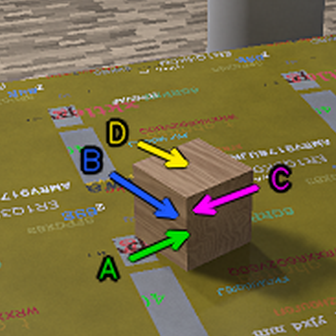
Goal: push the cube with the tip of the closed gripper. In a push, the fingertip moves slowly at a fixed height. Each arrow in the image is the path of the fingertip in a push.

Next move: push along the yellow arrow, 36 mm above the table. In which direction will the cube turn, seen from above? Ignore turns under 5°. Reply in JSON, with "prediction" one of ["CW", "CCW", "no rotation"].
{"prediction": "CW"}
